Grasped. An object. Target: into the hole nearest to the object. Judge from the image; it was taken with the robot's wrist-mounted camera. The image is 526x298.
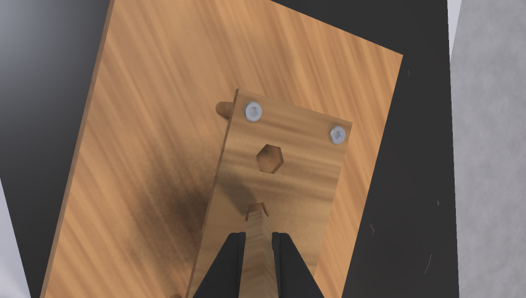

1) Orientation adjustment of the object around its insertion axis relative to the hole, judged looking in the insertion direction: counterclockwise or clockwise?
clockwise

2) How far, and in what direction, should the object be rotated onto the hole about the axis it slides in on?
14 degrees clockwise

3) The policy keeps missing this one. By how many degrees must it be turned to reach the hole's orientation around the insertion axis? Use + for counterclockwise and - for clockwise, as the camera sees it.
-14°

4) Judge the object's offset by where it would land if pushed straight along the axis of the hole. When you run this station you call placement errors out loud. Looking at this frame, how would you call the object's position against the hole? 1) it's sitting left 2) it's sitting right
1

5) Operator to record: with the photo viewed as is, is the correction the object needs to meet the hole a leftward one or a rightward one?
Rightward

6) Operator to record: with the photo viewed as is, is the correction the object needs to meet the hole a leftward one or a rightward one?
Rightward

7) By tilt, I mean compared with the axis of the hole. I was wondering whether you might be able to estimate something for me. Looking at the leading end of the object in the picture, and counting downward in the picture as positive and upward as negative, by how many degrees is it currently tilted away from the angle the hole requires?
+4°

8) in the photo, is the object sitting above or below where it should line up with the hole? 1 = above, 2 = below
2

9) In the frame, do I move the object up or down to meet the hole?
up

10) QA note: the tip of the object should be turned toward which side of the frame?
Left

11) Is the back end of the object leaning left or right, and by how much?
Left, 23°

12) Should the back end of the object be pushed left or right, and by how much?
Right, 23°
